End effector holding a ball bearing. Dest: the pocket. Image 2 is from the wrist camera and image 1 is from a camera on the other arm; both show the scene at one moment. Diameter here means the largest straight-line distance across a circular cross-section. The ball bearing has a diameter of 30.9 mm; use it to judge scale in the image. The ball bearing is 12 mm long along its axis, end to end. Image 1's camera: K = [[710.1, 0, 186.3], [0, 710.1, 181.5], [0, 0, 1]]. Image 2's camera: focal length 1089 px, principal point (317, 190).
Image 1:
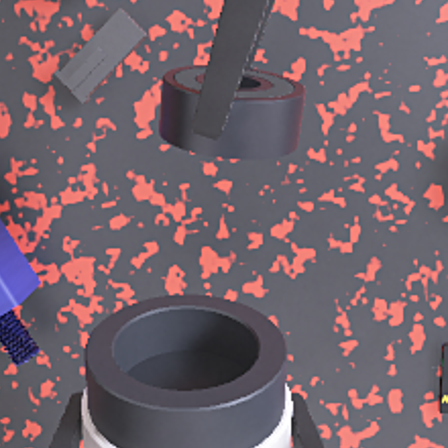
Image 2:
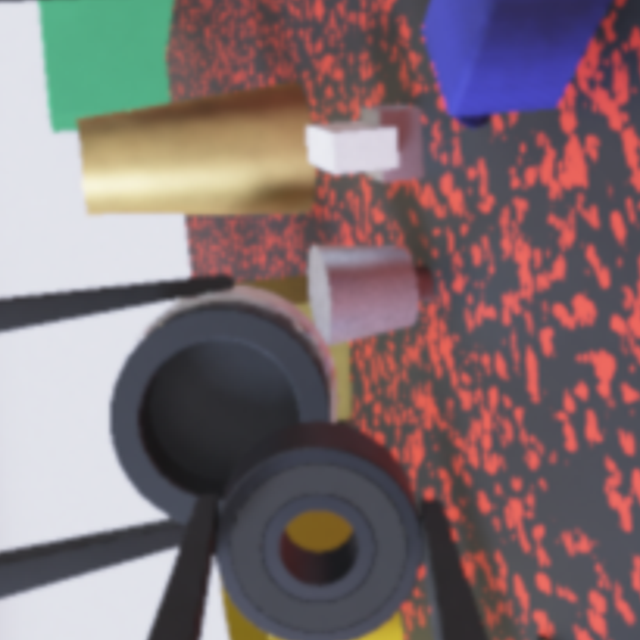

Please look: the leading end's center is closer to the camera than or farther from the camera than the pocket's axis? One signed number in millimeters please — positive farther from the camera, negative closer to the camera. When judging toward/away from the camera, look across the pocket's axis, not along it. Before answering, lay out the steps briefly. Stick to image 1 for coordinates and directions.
Image 1: leading end at (228, 135), pocket at (185, 344)
Image 2: leading end at (319, 515), pocket at (219, 419)
Let g be the gap along the axis, d the offset away from image 1's camera, and s the offset to the right in image 1
s ≈ 9.3 mm
In image 1 it looks 44.9 mm out along the axis: 0.83 g + 0.55 d - 0.02 s = 44.9
In image 2 it looks 20.6 mm across the axis (right is positive): 0.85 d + 0.53 s = 20.6
Solving: g = 42.1 mm, d = 18.4 mm
Final answer: 18.4
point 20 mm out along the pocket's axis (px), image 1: (184, 261)
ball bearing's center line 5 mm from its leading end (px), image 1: (230, 114)
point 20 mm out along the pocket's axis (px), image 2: (209, 443)
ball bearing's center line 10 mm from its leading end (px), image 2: (318, 542)
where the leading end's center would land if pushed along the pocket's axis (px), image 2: (319, 451)
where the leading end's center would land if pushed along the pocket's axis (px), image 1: (226, 301)
